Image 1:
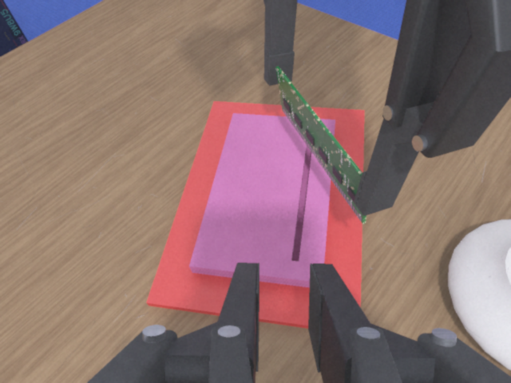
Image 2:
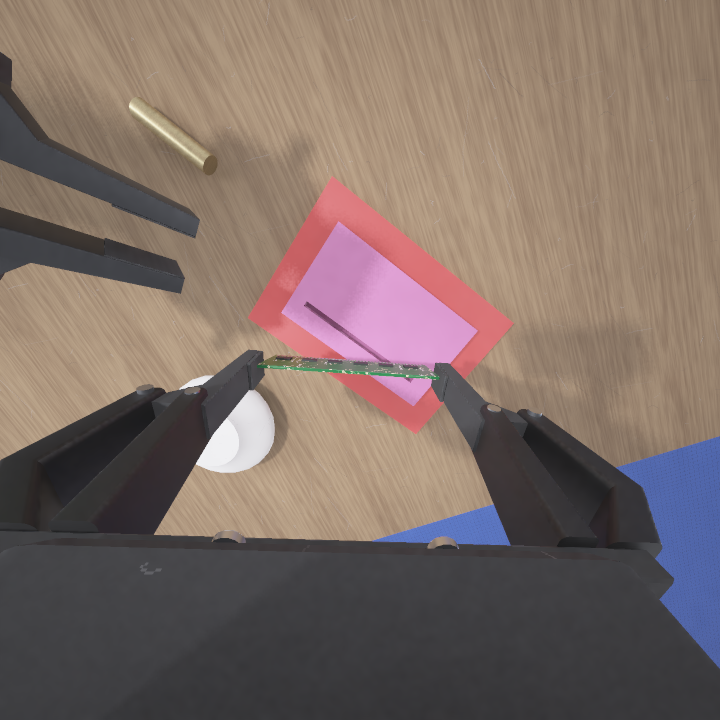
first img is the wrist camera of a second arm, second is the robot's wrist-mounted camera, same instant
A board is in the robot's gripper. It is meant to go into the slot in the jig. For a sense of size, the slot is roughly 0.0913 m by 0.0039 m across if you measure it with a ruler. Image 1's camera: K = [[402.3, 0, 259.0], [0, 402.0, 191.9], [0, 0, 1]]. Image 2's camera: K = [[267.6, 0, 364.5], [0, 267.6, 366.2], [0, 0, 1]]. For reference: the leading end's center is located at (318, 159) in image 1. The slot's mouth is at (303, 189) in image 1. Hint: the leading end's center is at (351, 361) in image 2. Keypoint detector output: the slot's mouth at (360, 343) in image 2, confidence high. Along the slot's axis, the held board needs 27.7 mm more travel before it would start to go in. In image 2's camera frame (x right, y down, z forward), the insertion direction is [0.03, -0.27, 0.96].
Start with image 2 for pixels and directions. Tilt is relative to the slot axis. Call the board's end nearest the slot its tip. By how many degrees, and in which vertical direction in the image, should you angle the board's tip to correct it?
4° up

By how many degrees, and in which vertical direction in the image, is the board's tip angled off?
4° down

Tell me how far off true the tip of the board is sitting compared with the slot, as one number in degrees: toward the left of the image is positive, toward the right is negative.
4°

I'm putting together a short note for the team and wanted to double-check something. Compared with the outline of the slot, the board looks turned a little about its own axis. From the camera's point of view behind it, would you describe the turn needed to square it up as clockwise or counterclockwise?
Clockwise

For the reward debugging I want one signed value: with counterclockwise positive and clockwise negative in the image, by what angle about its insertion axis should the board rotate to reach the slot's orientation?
-32°

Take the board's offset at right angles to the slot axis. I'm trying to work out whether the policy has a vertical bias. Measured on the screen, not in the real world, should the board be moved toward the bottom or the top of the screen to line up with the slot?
Top

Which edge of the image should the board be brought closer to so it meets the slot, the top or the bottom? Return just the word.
top
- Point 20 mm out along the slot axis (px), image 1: (304, 167)
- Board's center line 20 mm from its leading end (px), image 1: (316, 132)
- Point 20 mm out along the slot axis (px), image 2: (358, 349)
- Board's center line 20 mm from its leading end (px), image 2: (350, 367)
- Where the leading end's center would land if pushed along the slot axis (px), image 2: (354, 351)
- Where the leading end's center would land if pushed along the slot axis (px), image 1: (316, 191)

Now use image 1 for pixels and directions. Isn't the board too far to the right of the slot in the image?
Yes
